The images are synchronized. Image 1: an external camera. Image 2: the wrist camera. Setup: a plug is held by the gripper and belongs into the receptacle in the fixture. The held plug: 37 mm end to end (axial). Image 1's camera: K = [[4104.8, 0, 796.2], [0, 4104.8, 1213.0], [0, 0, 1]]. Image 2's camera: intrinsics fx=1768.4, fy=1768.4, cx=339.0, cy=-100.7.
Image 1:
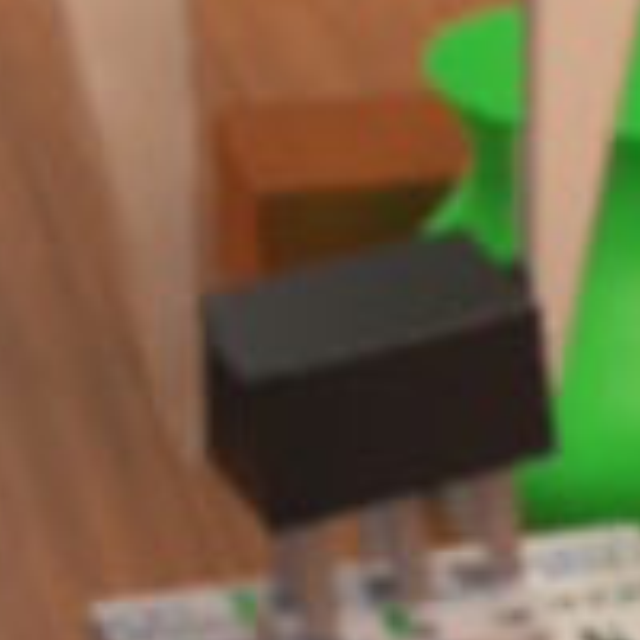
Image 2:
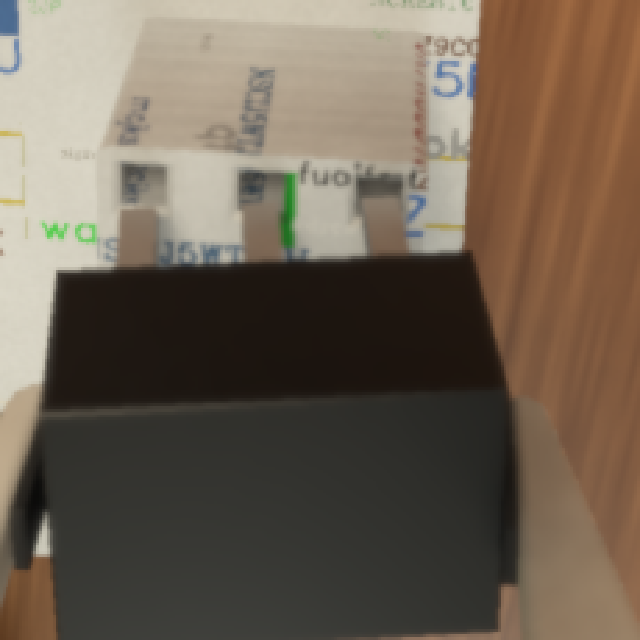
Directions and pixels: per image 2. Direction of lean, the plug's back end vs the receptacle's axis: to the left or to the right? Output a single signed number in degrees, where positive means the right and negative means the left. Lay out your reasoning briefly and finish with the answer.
Leading end at [261, 269]
30 mm back along its center line: [274, 468]
If it were straight, that would be at [230, 468]
The difference has a component of 43.6 px to the right
At about 11.77 px/mm, that's 43.6 / 11.77 = 3.7 mm
Its back end leans asin(3.7 / 30) = 7° that way, so its leading end points to the left
=> 7
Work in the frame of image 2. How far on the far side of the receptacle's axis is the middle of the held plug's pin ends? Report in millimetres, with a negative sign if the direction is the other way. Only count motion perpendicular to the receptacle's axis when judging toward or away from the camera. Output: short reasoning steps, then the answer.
Image 2: leading end at [261, 269], receptacle at [259, 246]
Image 1: leading end at [397, 578], receptacle at [402, 607]
Let g be the gap along the axis, d the offset away from image 2's camera, and s the offset to the right in image 2
s ≈ 0.6 mm
In image 2 it looks 2.2 mm out along the axis: 0.55 g + 0.84 d = 2.2
In image 1 it looks 3.5 mm out along the axis: 0.89 g + 0.45 d - 0.09 s = 3.5
Solving: g = 4.0 mm, d = 0.0 mm
=> 0.0
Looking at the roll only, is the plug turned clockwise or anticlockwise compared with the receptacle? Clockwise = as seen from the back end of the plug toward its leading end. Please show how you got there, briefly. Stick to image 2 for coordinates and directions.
Across its leading end, its midline runs from [123, 275] to [397, 262]
Matched to the receptacle, that would run from [123, 271] to [397, 267]
So it's rolled about 2° anticlockwise
=> Anticlockwise
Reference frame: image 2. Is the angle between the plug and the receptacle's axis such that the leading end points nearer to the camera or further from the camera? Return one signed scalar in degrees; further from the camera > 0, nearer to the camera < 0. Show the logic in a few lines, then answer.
If it were straight, the plug would be seen about 34° from end-on
It's seen about 34° from end-on
Its back end leans 34 - 34 = 0°
=> 0
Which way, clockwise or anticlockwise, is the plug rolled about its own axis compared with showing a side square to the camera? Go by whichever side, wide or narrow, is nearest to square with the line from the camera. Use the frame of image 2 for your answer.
Clockwise
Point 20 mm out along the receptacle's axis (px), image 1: [400, 458]
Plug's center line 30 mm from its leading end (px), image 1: [364, 357]
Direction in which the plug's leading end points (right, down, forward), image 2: [-0.08, -0.37, 0.93]
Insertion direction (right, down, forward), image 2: [0.05, -0.37, 0.93]
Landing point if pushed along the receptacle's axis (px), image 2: [264, 247]
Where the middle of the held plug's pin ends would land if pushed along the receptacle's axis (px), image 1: [397, 607]
